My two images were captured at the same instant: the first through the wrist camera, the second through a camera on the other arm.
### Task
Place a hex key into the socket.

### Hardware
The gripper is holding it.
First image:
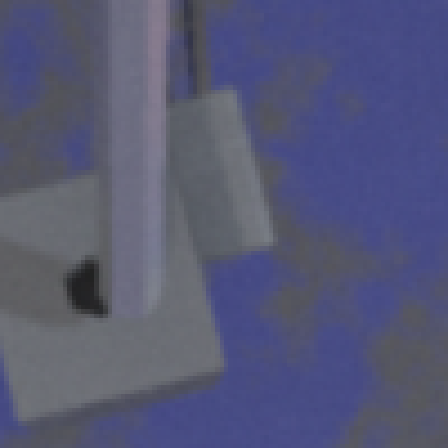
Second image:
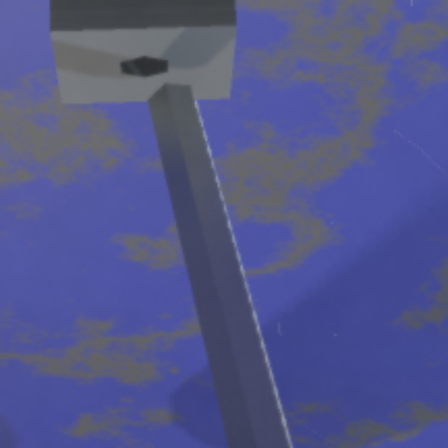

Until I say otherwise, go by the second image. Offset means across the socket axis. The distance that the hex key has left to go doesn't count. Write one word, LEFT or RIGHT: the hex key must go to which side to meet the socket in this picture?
LEFT

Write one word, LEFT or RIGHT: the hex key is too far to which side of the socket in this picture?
RIGHT

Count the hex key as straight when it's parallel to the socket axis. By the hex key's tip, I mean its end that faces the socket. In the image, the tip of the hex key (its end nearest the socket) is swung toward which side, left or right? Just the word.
left

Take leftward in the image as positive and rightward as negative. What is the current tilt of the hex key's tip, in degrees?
8°

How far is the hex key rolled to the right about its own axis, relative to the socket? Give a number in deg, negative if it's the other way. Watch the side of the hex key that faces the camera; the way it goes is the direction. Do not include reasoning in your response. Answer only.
-13

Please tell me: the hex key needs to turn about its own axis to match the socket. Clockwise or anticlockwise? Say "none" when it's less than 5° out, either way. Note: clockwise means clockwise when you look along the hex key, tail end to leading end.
Clockwise

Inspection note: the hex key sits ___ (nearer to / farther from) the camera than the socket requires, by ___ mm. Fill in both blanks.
Farther from, 2.0 mm

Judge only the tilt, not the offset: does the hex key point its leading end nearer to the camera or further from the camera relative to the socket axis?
Further
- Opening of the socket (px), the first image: [94, 286]
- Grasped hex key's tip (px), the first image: [130, 296]
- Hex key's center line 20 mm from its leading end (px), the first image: [129, 155]
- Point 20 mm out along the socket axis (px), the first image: [87, 261]
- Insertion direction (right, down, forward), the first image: [0.01, 0.21, 0.98]
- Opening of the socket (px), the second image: [144, 66]
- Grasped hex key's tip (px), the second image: [171, 100]
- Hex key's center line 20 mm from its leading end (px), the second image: [206, 234]
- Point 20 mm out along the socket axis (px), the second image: [150, 251]
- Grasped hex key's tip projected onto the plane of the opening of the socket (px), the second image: [170, 73]
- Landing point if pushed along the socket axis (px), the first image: [130, 299]

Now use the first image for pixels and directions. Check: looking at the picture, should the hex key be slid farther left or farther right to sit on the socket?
Farther left

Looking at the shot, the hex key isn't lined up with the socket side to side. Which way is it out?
Right

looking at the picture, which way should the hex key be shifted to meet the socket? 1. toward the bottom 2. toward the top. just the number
2

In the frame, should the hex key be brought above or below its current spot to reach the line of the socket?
Above
